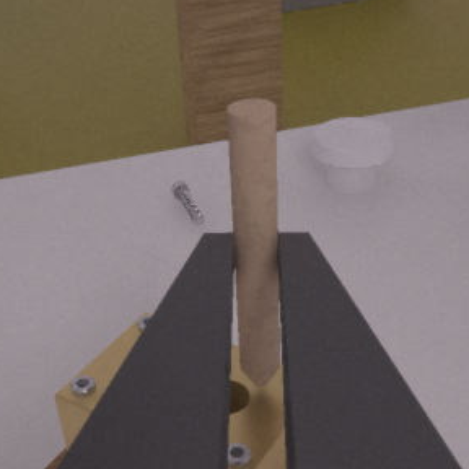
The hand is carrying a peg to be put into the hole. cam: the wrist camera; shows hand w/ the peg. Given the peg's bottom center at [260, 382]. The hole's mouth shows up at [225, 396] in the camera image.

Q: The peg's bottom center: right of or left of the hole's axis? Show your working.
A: Bottom at [260, 382], hole at [225, 396]
Gap along the axis ≈ 2.2 mm
Pushed straight in, it lands at [260, 389]
Its miss has a component of 35.7 px right
Scale that way ≈ 4.03 px/mm
Offset = 35.7 / 4.03 = 8.9 mm
Answer: Right

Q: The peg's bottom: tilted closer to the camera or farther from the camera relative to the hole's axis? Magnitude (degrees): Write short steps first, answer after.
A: If it were straight, the peg would be seen about 47° from end-on
It's seen about 49° from end-on
Its top leans 49 - 47 = 2° farther from the camera, so its bottom points closer to the camera
Answer: 2° closer

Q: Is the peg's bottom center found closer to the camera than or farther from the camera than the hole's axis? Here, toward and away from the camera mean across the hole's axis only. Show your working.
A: Bottom at [260, 382], hole at [225, 396]
Gap along the axis ≈ 2.2 mm
Pushed straight in, it lands at [260, 389]
Its miss has a component of 6.4 px farther from the camera
Scale that way ≈ 2.81 px/mm
Offset = 6.4 / 2.81 = 2.3 mm
Answer: Farther

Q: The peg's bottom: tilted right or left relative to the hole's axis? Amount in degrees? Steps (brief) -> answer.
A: Bottom at [260, 382]
50 mm back along its center line: [254, 206]
If it were straight, that would be at [253, 209]
The difference has a component of 1.2 px right
At about 4.68 px/mm, that's 1.2 / 4.68 = 0.3 mm
Its top leans asin(0.3 / 50) = 0° that way
Answer: 0°
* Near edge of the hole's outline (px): [226, 414]
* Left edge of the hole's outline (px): [201, 398]
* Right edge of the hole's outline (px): [250, 395]
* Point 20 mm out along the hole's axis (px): [220, 334]
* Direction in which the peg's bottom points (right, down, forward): [0.08, 0.84, 0.54]
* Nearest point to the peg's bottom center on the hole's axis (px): [225, 390]
